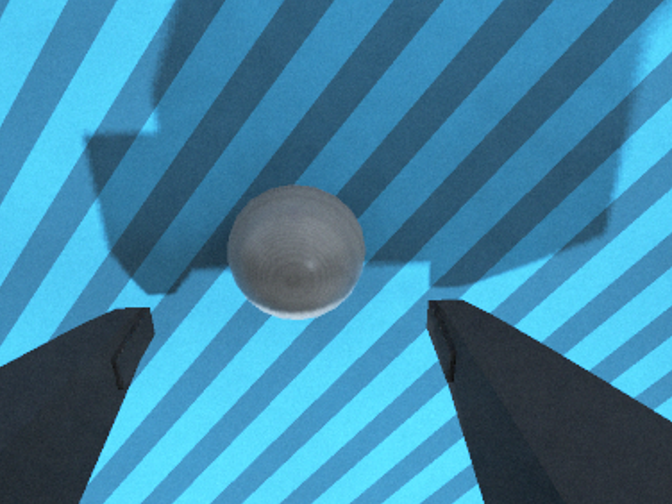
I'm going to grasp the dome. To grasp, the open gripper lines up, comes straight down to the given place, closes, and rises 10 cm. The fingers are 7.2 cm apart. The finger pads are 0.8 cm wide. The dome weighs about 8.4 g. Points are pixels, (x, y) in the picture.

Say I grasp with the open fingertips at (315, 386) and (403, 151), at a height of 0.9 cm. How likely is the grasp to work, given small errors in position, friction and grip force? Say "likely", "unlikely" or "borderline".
unlikely
